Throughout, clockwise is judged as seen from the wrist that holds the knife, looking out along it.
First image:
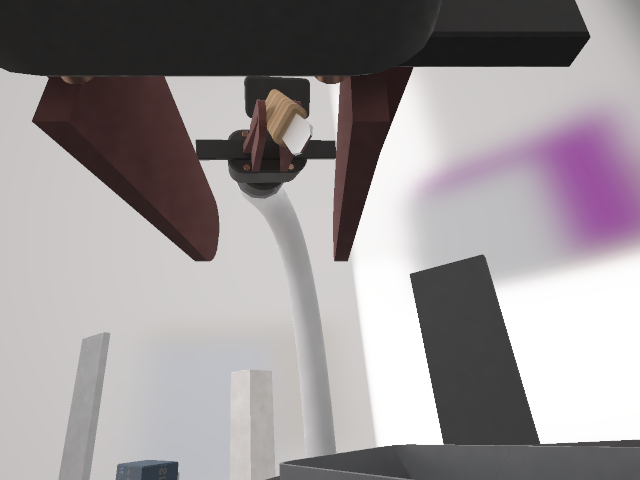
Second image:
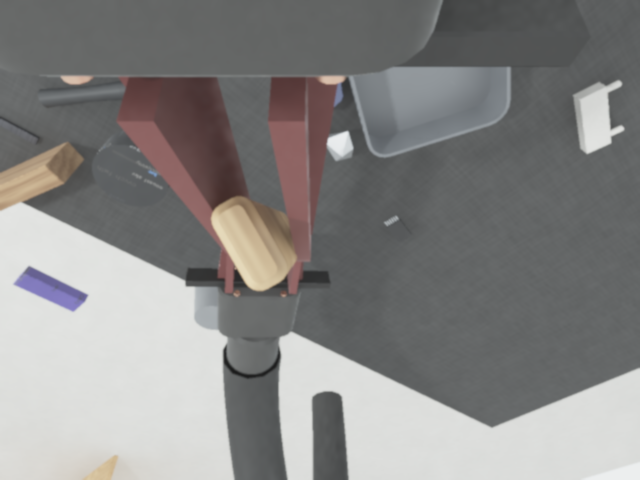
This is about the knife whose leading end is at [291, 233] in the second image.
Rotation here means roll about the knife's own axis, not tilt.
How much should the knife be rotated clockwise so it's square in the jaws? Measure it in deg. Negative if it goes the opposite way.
30

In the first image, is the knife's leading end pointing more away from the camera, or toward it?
toward
